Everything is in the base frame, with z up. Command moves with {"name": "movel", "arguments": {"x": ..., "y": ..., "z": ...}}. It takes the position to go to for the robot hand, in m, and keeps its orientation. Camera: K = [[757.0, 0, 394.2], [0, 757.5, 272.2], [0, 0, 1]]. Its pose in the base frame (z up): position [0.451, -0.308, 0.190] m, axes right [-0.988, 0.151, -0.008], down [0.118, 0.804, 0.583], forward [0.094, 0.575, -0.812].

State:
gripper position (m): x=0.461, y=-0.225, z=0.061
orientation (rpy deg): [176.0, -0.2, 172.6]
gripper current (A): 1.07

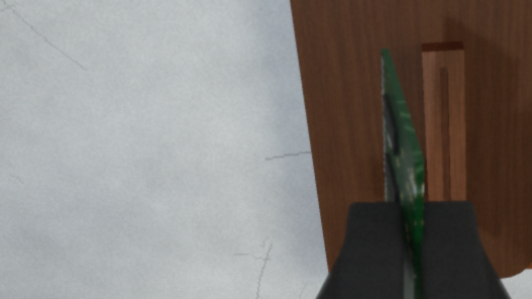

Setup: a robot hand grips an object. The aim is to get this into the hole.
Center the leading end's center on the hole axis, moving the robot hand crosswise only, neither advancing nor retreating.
{"name": "movel", "arguments": {"x": 0.448, "y": -0.202, "z": 0.061}}

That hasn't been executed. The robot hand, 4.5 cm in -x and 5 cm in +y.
{"name": "movel", "arguments": {"x": 0.416, "y": -0.175, "z": 0.061}}
